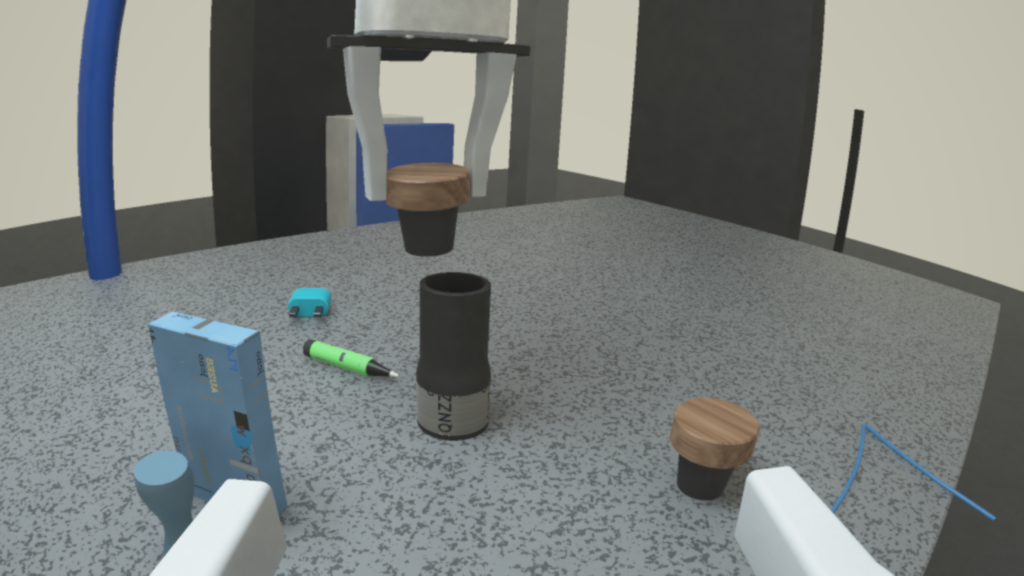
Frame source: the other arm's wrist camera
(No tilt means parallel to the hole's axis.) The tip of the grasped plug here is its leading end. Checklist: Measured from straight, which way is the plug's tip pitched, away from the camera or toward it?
The tip is pitched 4° away from the camera.

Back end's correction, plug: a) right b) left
a

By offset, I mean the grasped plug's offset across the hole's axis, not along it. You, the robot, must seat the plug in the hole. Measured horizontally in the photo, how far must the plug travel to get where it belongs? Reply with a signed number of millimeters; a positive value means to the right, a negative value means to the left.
+15.2 mm

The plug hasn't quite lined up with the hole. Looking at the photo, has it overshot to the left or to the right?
It has overshot to the left.

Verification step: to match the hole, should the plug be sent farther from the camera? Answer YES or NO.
NO

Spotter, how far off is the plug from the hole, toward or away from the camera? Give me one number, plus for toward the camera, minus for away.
-7.5 mm

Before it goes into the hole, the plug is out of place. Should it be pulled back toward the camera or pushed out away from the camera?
Pulled back
